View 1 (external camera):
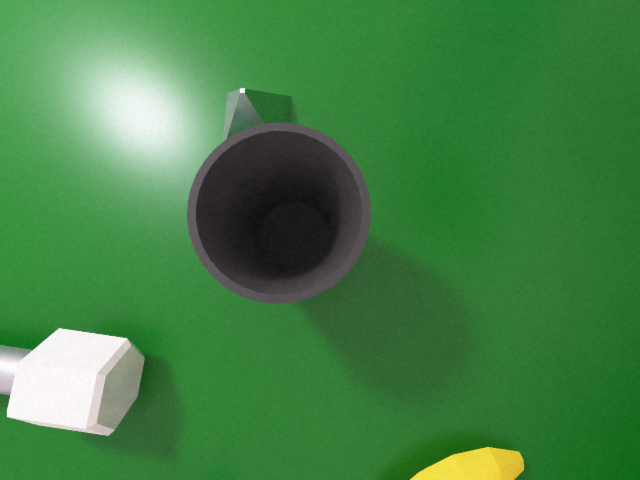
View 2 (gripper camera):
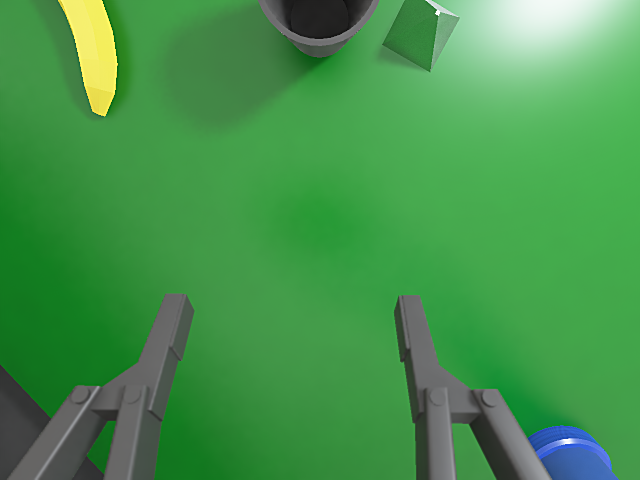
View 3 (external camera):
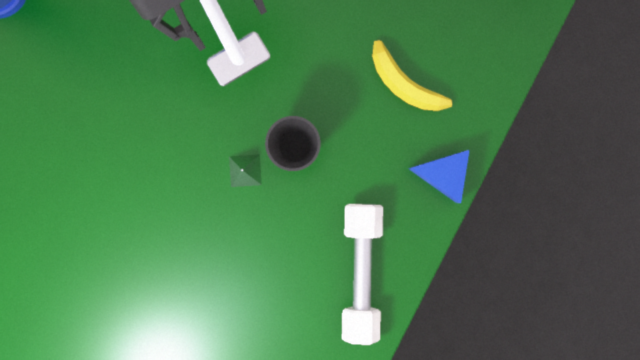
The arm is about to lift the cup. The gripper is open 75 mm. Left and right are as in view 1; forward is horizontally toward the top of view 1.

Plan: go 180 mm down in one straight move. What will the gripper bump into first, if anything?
Nothing
